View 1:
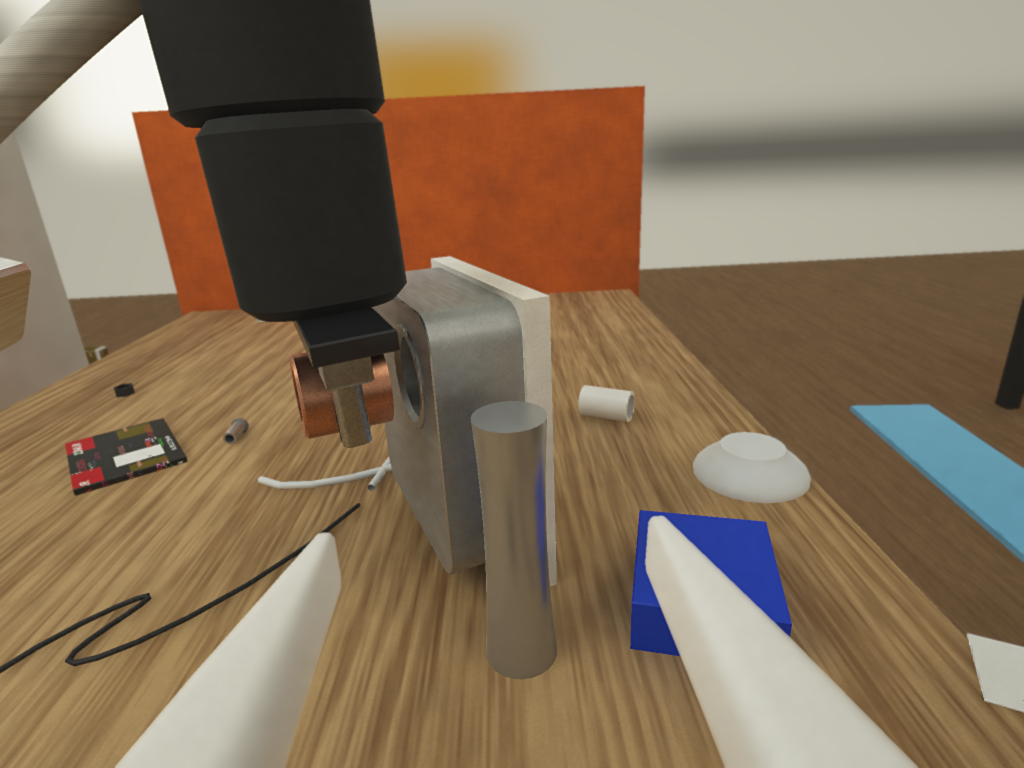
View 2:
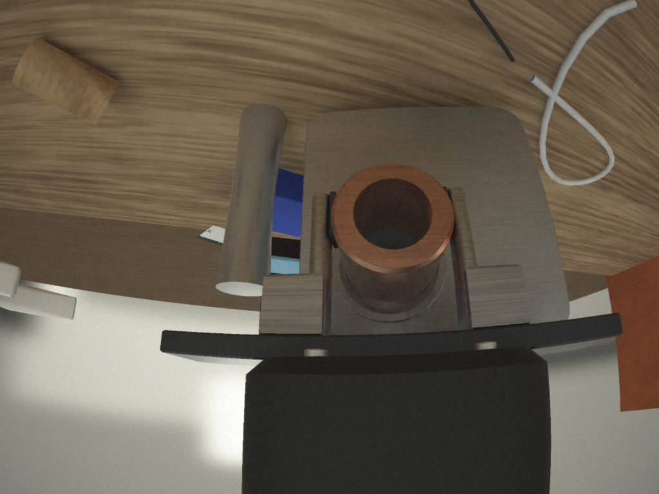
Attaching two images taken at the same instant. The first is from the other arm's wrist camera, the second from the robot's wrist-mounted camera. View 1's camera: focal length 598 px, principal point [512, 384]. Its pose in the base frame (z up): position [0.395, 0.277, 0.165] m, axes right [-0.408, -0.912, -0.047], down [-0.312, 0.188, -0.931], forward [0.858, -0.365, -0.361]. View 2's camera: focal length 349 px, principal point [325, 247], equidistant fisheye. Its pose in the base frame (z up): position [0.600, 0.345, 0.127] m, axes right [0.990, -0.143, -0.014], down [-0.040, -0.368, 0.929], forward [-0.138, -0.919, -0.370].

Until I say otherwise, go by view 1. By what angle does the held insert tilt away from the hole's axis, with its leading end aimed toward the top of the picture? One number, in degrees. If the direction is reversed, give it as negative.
0
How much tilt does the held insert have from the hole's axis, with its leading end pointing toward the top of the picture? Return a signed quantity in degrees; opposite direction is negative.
0
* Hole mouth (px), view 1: [406, 377]
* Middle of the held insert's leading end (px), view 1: [382, 381]
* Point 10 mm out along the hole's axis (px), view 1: [380, 382]
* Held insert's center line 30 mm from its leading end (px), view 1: [298, 397]
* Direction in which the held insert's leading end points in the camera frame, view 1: [0.91, -0.19, 0.37]
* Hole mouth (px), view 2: [389, 264]
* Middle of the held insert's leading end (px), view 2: [390, 255]
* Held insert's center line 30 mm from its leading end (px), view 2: [392, 213]
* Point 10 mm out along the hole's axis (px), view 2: [389, 254]
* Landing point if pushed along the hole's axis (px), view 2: [389, 264]
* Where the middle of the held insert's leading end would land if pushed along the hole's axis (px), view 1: [406, 377]
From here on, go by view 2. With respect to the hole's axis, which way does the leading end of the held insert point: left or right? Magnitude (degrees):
0 degrees
